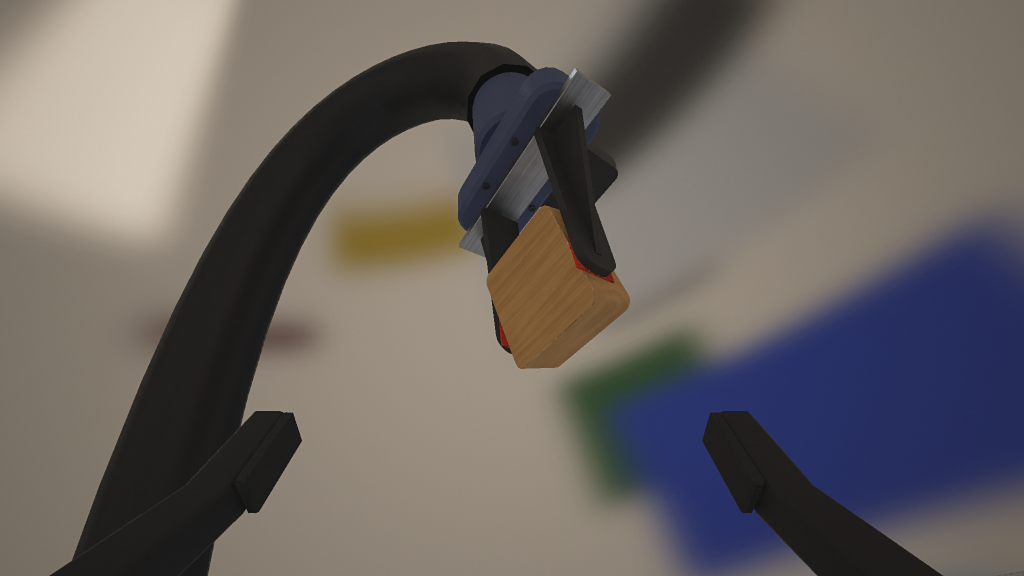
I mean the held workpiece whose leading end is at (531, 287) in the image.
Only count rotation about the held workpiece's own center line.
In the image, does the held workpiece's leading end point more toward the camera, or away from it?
Toward
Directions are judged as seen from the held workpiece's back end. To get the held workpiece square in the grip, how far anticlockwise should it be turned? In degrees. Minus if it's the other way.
0
